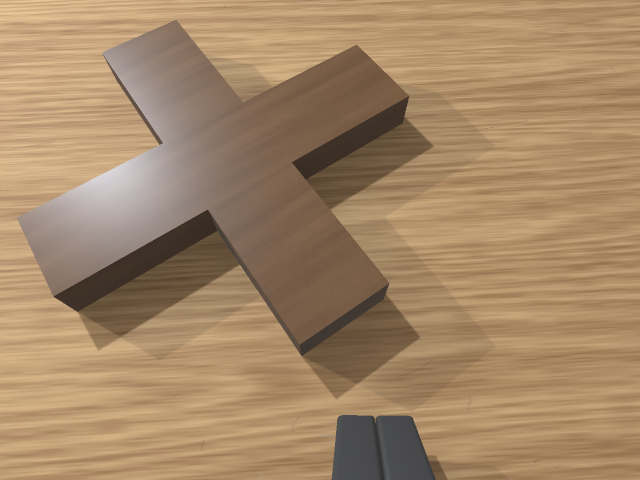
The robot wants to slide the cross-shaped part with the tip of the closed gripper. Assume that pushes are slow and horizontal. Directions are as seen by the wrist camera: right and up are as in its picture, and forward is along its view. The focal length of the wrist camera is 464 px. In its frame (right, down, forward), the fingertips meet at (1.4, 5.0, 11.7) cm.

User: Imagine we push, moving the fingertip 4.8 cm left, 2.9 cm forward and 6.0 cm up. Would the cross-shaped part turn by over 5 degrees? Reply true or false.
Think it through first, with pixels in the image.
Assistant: The push goes from (374, 436) to (212, 206).
In the image, it goes mostly up.
The center of mass is at (230, 165).
The push's line passes left of the center of mass.
Pushing up, left of the center of mass, turns it clockwise.
Answer: true

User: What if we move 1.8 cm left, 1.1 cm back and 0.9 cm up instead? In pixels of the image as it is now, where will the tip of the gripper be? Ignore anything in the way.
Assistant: (299, 418)

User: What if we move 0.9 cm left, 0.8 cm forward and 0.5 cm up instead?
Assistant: (335, 405)

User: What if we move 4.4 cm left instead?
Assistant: (198, 436)
